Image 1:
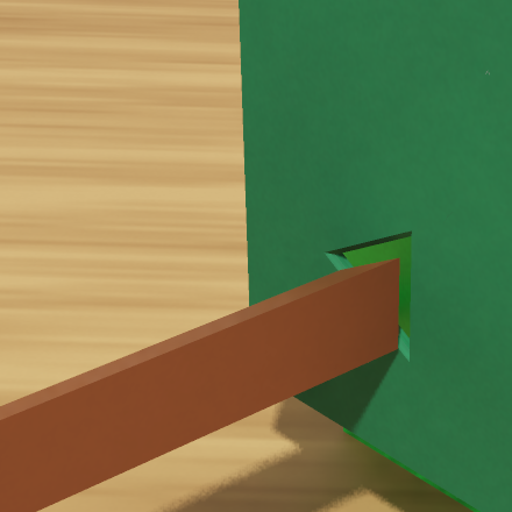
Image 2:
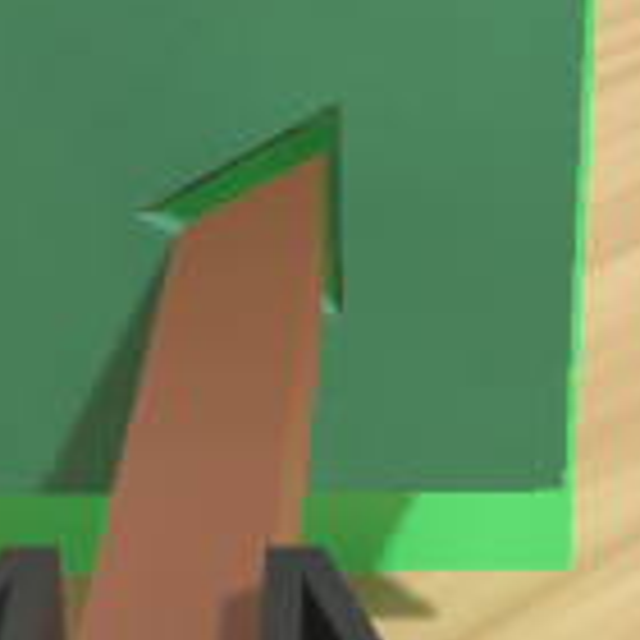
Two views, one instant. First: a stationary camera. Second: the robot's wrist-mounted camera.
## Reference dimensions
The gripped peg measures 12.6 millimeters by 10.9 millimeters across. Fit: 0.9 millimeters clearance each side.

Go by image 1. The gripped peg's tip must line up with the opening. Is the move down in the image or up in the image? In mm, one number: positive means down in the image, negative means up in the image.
-1.0

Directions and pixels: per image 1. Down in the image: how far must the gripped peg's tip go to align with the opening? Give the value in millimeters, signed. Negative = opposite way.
-1.0

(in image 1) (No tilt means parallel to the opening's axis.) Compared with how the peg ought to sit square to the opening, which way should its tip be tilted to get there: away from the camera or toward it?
Away from the camera

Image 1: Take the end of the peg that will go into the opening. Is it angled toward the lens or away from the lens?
Toward the lens
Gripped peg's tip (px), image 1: (378, 292)
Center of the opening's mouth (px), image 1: (380, 282)
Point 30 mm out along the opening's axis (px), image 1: (180, 371)
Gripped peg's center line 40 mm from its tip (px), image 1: (94, 411)
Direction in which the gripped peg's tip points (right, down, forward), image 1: [0.73, -0.30, 0.61]
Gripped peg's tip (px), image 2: (274, 230)
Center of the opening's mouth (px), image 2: (272, 214)
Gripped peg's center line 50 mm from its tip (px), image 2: (214, 608)
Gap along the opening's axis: 0.4 mm
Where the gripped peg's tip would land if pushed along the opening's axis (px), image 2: (274, 228)
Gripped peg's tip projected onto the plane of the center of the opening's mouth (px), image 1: (381, 291)
